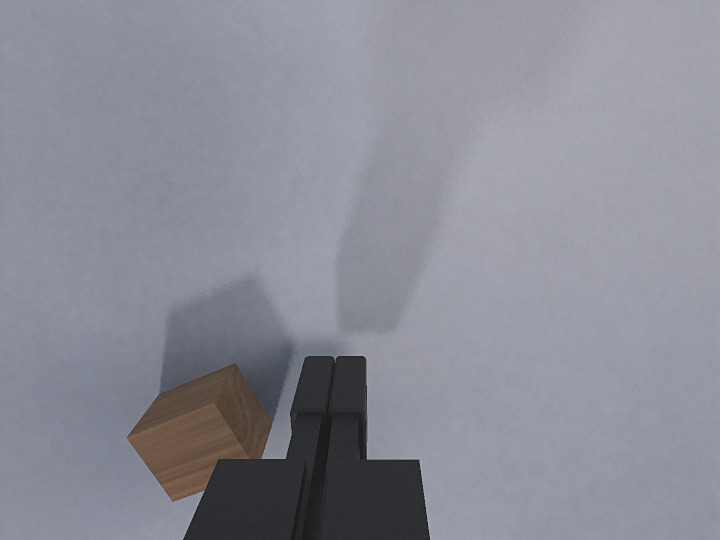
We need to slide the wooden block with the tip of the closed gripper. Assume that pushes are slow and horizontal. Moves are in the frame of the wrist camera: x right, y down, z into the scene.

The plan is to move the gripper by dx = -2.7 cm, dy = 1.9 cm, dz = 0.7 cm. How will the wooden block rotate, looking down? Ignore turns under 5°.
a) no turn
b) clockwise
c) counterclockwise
b

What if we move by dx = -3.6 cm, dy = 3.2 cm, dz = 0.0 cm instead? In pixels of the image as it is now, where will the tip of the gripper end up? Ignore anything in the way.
(198, 516)
